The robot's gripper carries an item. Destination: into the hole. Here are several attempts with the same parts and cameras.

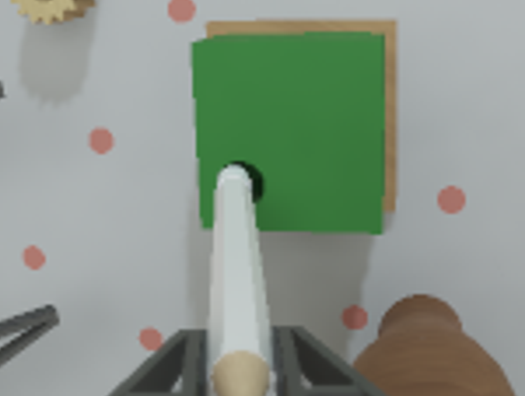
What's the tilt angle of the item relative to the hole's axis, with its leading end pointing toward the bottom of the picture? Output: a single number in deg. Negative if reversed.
+3

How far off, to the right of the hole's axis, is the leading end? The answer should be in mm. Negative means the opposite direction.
-0.3

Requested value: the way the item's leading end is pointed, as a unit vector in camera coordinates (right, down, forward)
[0.04, -0.38, 0.92]

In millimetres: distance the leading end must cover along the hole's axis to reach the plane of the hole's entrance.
Hard to tell at this size: roughly 0 to 21 mm. A closer look would help.

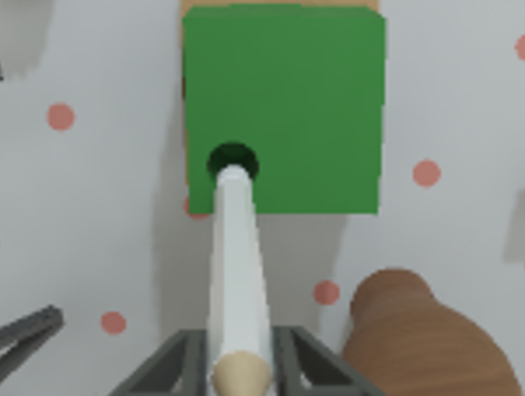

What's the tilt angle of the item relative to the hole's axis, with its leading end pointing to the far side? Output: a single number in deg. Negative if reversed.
+6

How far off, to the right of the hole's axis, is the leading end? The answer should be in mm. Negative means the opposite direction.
+0.4

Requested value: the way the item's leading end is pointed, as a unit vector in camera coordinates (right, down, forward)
[0.04, -0.38, 0.92]

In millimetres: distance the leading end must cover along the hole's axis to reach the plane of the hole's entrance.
Hard to tell at this size: roughly 0 to 12 mm. A closer look would help.

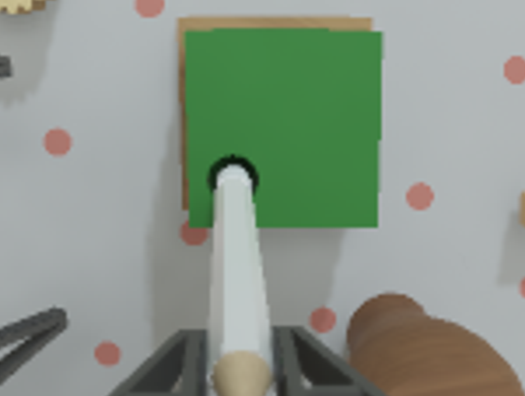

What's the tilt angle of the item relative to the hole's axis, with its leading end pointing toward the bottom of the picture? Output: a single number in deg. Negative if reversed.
0

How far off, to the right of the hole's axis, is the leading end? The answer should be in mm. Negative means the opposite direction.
0.0

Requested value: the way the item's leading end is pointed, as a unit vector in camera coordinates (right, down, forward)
[0.04, -0.38, 0.92]

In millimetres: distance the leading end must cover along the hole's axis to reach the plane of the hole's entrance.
Hard to tell from nearly end-on: roughly 0 to 12 mm. A side view would settle it.

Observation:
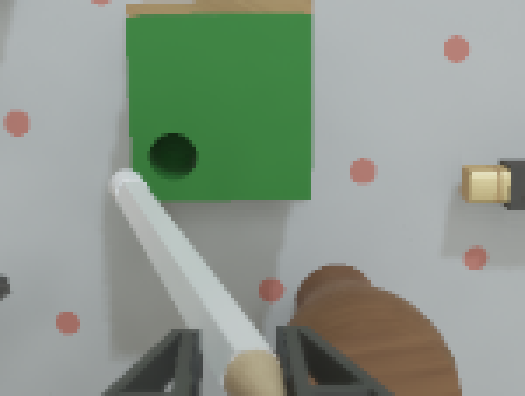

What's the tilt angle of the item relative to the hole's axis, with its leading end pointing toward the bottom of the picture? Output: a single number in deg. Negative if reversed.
+2

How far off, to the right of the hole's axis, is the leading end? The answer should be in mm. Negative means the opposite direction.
-12.2

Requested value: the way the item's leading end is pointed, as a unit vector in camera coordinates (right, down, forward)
[-0.21, -0.37, 0.90]

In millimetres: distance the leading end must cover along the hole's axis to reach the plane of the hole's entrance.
Hard to tell from nearly end-on: roughly 6 to 32 mm. A side view would settle it.

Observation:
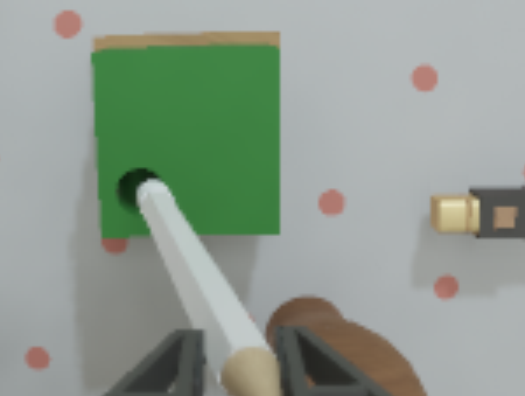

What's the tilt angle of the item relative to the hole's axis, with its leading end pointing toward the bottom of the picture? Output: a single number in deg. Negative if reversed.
+1

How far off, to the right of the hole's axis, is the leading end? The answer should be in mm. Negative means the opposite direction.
+4.4

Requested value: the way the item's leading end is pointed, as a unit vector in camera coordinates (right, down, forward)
[-0.15, -0.35, 0.93]

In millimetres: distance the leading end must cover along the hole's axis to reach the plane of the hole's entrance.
Hard to tell from nearly end-on: roughly 0 to 26 mm. A side view would settle it.

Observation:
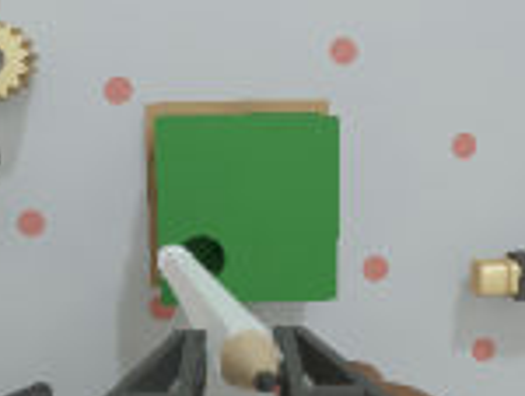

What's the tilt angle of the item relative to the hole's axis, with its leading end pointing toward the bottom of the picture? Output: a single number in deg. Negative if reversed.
+6

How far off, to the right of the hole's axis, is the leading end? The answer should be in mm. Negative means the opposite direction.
-8.8

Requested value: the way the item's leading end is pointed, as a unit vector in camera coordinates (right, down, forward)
[-0.11, -0.19, 0.98]

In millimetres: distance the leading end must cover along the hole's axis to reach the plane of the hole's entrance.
Hard to tell from nearly end-on: roughly 0 to 23 mm. A side view would settle it.

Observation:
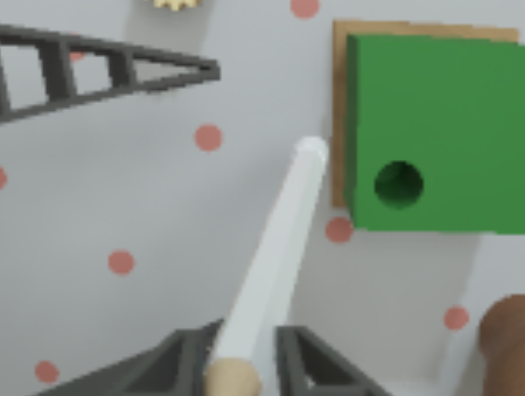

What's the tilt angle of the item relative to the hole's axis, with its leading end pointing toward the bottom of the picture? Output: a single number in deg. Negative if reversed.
-3

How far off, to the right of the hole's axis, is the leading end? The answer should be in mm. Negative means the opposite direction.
-27.1

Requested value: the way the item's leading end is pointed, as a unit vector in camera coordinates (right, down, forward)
[0.22, -0.45, 0.87]

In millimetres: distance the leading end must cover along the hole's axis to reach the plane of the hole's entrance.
Hard to tell at this size: roughly 0 to 20 mm. A closer look would help.

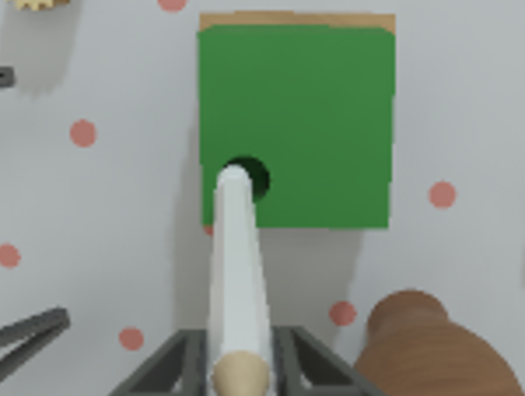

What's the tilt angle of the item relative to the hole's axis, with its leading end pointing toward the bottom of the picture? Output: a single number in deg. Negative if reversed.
+3

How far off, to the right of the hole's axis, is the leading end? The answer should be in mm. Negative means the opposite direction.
-3.1

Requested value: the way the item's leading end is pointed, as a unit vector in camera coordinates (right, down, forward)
[0.04, -0.38, 0.92]

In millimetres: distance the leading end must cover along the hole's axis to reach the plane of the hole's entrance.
Hard to tell from nearly end-on: roughly 0 to 15 mm. A side view would settle it.
